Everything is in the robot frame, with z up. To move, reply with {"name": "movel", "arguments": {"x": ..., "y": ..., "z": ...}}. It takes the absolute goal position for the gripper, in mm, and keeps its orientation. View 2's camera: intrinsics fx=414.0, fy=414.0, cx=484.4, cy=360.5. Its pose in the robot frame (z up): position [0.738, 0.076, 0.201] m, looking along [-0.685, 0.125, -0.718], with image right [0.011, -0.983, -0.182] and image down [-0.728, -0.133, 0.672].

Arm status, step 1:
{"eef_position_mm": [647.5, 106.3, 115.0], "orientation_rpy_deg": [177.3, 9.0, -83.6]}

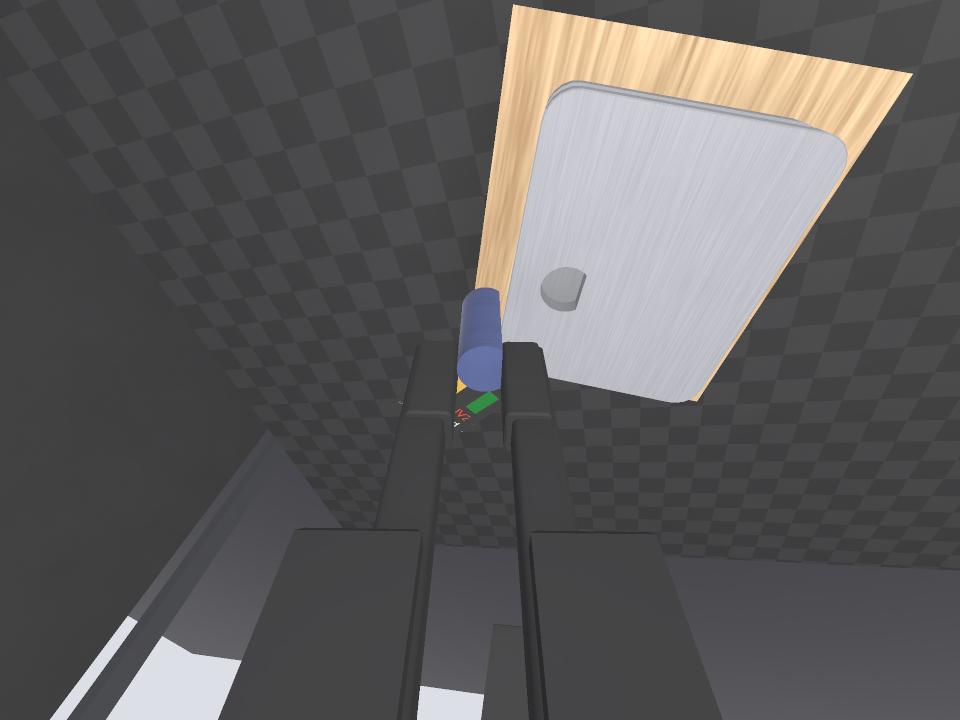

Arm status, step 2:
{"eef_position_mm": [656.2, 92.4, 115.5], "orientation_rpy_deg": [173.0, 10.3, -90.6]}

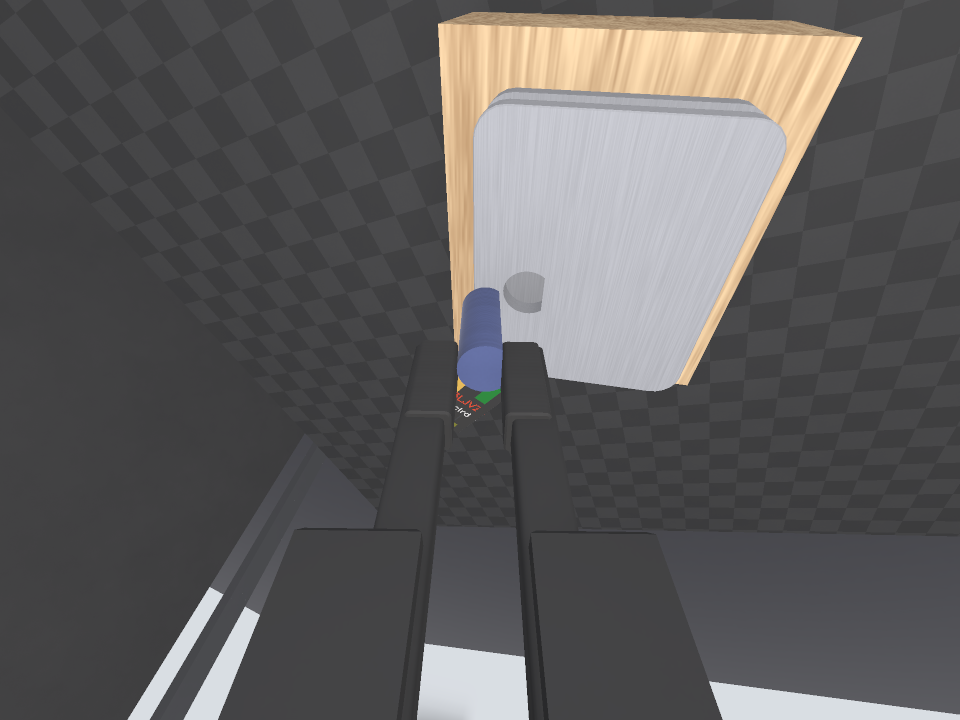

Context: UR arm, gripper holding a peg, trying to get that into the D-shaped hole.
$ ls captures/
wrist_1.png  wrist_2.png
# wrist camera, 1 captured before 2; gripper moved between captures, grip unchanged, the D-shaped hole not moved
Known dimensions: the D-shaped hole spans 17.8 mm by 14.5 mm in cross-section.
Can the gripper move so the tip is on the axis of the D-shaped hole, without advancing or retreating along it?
{"name": "movel", "arguments": {"x": 654.5, "y": 79.4, "z": 115.5}}
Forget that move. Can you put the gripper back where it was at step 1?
{"name": "movel", "arguments": {"x": 647.5, "y": 106.3, "z": 115.0}}
